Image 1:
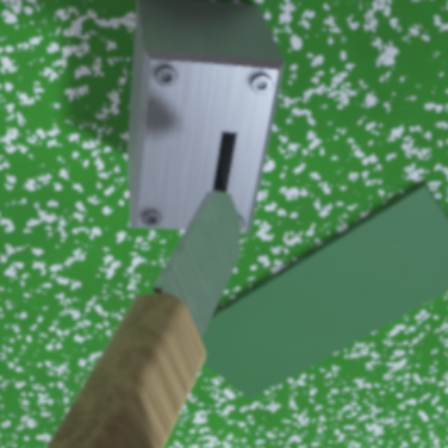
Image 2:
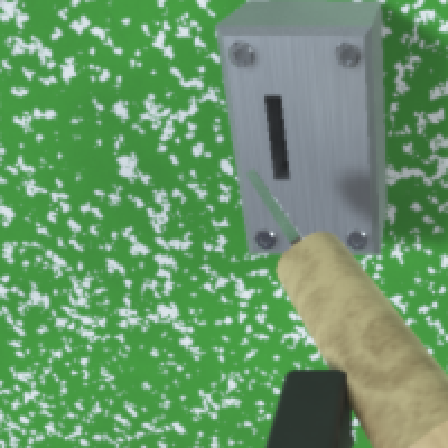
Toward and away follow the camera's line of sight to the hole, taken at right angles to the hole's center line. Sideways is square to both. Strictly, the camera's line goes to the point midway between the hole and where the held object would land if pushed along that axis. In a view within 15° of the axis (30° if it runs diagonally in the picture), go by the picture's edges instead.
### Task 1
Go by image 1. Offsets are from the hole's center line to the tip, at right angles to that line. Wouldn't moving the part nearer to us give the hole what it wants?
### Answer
No
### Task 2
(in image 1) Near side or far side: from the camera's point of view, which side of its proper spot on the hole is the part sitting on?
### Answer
Near side
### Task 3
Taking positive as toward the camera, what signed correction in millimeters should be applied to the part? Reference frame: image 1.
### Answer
-4.2 mm
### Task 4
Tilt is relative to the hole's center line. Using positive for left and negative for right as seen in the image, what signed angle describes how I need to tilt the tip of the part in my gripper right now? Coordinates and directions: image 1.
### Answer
22°
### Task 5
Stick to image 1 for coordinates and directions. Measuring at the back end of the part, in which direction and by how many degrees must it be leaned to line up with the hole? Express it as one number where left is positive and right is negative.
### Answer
-22°
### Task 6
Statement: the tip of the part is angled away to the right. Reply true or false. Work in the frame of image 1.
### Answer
true
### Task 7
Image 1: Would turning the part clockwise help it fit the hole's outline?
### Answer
Yes.
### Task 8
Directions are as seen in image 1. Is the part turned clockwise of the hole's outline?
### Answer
No.
